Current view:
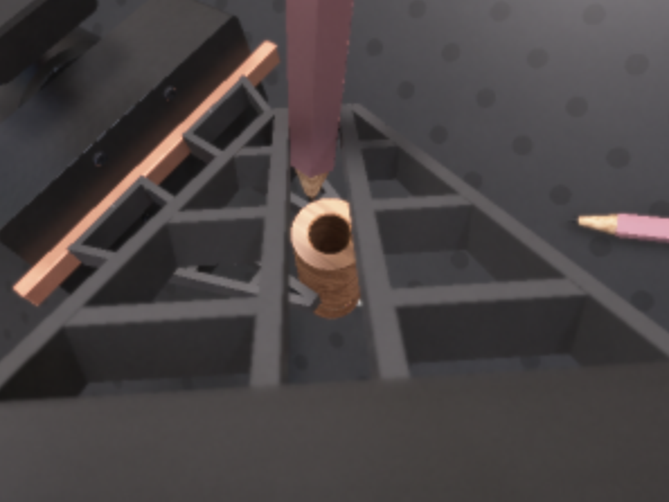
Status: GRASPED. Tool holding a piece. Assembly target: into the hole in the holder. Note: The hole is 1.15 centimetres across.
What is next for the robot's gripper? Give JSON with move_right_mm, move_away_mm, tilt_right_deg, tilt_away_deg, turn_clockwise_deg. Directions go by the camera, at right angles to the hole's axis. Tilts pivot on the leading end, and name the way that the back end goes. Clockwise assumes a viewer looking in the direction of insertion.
{"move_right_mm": 4.4, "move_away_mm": -3.3, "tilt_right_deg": -3, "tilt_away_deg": 0, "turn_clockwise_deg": 0}
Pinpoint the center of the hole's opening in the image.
(330, 233)
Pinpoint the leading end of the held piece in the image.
(311, 200)
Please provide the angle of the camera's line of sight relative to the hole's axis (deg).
23°
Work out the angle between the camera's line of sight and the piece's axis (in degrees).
26°
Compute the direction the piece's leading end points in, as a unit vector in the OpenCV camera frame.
[-0.03, 0.45, 0.89]
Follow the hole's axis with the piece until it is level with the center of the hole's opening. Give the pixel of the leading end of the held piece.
(313, 223)
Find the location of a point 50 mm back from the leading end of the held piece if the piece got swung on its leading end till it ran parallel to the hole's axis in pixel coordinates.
(299, 71)
